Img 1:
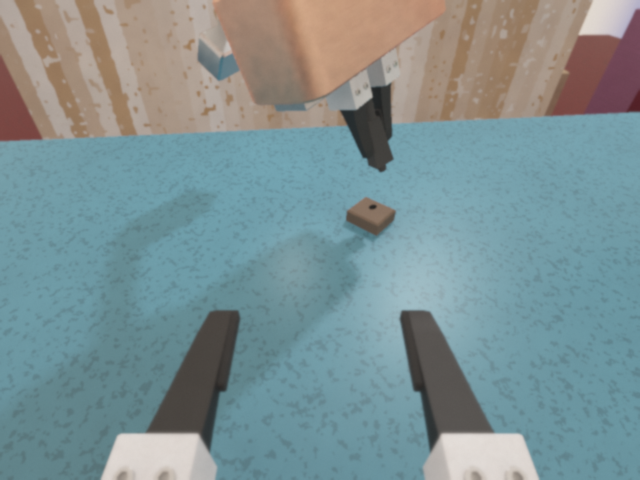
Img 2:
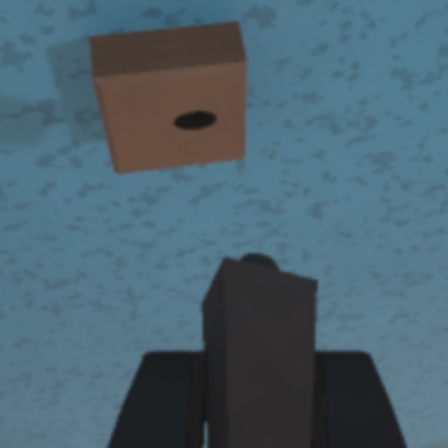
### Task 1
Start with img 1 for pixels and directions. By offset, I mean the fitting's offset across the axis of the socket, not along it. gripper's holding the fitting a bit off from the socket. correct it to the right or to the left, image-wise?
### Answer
to the left

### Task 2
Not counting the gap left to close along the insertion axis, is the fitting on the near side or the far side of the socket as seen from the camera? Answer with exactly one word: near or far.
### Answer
far

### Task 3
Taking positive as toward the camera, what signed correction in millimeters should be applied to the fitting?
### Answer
+5.6 mm

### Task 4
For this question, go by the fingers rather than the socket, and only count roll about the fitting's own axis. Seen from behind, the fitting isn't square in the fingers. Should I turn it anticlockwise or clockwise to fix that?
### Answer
anticlockwise

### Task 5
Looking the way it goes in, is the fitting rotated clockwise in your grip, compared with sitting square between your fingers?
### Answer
Yes

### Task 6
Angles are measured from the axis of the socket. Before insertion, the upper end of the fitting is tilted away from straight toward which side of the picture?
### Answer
Left

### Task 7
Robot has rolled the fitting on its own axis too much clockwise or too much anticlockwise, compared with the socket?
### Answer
clockwise

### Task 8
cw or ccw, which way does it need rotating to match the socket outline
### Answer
ccw
